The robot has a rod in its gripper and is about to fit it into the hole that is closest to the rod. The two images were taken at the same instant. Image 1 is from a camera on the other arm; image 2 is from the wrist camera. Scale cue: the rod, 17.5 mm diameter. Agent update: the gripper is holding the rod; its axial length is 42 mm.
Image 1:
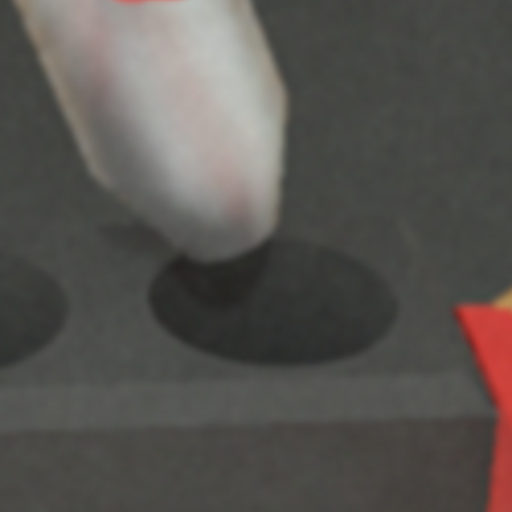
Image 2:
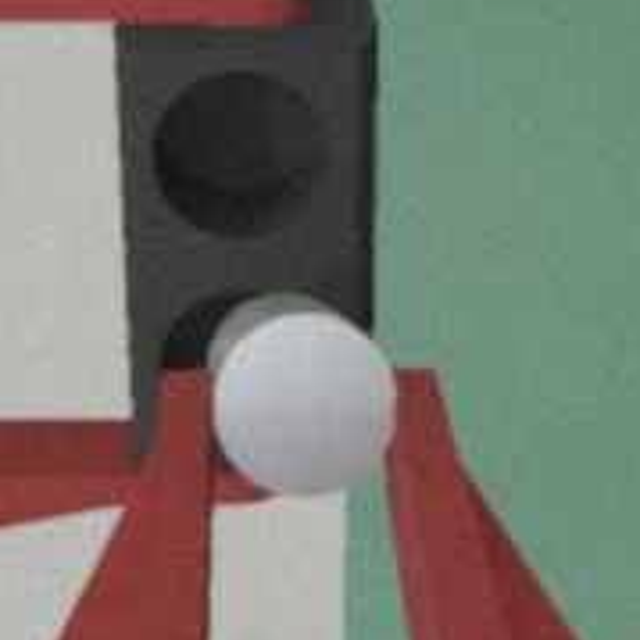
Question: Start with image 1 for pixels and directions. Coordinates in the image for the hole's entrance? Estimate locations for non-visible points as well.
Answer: (272, 298)

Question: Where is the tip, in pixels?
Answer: (229, 233)

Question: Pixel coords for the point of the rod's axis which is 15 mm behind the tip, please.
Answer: (167, 85)

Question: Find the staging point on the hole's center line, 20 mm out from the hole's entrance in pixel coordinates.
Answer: (282, 86)

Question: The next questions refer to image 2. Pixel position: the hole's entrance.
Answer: (244, 367)

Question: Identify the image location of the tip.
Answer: (277, 359)

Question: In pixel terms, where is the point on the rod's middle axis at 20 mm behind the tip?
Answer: (289, 379)

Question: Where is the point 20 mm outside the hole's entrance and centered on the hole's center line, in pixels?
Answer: (244, 451)

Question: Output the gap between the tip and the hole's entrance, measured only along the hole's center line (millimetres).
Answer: 4.2

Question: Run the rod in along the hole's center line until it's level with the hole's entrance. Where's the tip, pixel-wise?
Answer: (277, 343)

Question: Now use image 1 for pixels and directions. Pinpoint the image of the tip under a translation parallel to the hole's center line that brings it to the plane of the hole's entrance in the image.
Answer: (228, 275)

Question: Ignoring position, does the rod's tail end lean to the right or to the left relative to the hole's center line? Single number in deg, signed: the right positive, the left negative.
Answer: -22

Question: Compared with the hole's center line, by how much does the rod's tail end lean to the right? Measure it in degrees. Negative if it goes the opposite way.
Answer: -22

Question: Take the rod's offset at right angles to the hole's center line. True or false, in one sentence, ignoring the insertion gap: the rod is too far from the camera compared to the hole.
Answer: True, it is too far from the camera.

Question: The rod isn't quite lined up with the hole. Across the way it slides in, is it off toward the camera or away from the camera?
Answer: away

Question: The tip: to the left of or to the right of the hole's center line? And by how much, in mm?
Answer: 3.8 mm left

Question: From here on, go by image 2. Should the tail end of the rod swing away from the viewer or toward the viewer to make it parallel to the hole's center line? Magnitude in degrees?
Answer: 22 degrees away

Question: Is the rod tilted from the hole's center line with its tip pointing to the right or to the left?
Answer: left

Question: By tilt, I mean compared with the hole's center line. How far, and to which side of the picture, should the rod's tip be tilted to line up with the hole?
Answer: 3° to the right
